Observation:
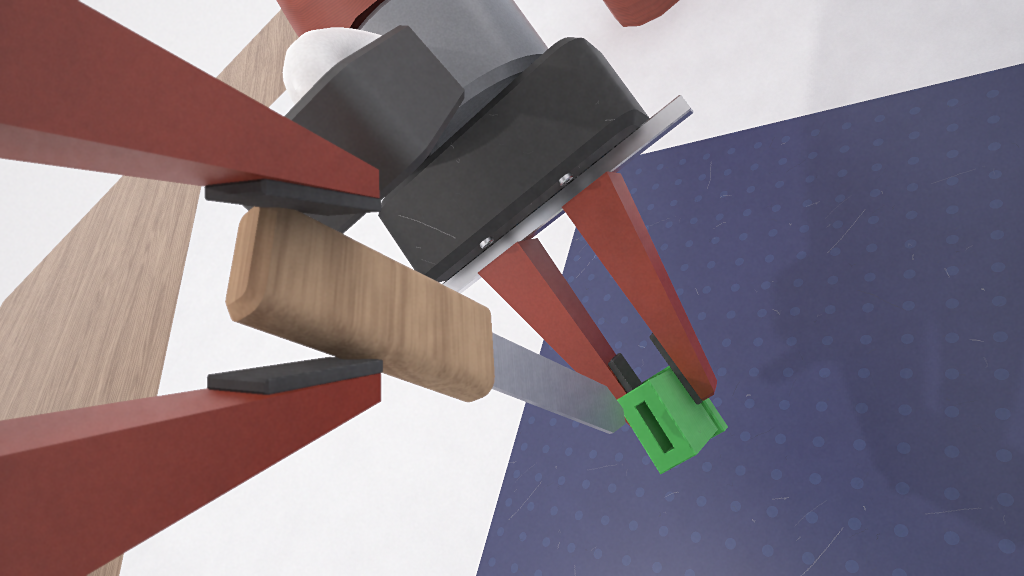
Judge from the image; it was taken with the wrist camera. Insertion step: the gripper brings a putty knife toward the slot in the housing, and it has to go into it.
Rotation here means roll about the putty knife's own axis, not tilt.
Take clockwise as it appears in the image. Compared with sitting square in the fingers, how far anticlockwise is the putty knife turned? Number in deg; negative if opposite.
23
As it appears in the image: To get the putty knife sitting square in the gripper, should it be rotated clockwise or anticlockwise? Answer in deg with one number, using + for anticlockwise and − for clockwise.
-23
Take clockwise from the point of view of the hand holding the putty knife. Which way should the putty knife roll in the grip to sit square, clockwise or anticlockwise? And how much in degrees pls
23° clockwise
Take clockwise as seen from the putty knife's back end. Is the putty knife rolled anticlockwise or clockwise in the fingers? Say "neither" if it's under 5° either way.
anticlockwise
